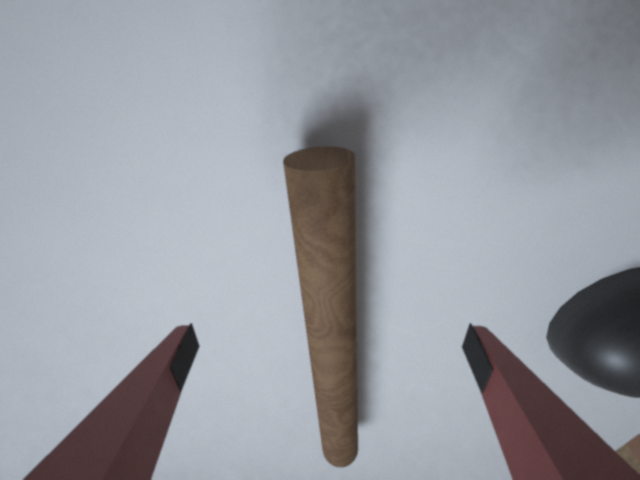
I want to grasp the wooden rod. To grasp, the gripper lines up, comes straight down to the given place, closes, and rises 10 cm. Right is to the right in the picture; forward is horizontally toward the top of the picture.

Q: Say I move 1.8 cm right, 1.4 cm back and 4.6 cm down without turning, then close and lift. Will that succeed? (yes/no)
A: yes

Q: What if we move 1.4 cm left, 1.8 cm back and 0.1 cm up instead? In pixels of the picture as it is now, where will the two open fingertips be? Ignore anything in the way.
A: (164, 375) and (406, 377)

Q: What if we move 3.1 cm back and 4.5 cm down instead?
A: (244, 302) and (412, 302)

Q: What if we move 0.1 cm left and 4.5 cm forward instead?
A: (147, 189) and (514, 186)
